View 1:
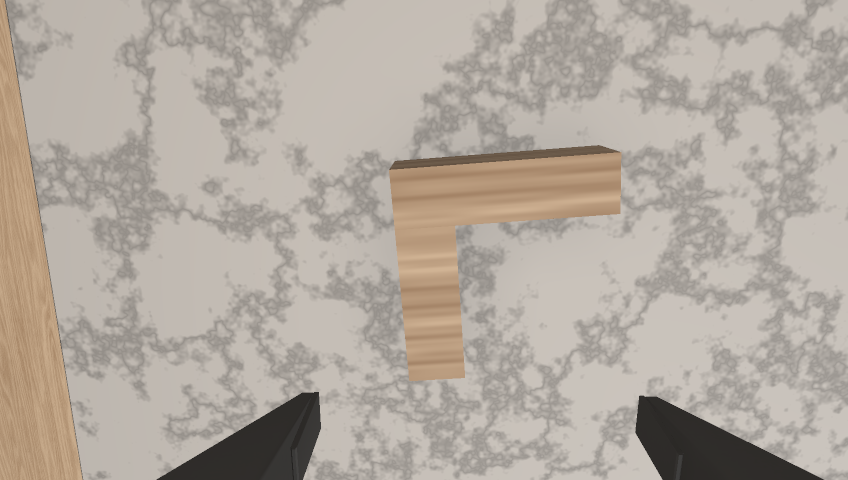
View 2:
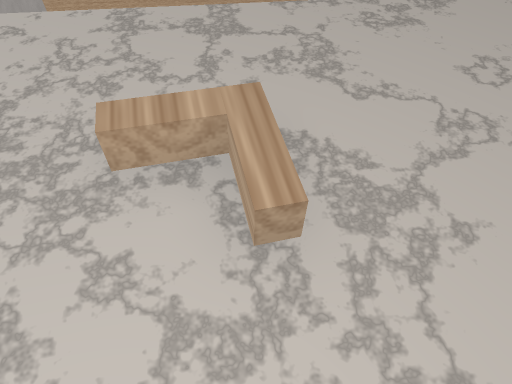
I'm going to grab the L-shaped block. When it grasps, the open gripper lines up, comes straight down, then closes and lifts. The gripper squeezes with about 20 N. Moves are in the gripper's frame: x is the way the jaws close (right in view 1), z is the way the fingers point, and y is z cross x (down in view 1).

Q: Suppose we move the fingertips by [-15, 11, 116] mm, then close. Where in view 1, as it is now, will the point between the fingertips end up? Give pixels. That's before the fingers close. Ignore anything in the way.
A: [427, 291]

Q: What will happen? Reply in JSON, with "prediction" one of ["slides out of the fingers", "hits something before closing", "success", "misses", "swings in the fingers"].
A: {"prediction": "success"}

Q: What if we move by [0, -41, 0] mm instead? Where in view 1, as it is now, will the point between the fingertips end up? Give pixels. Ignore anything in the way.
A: [481, 258]

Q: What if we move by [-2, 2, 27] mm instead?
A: [465, 367]
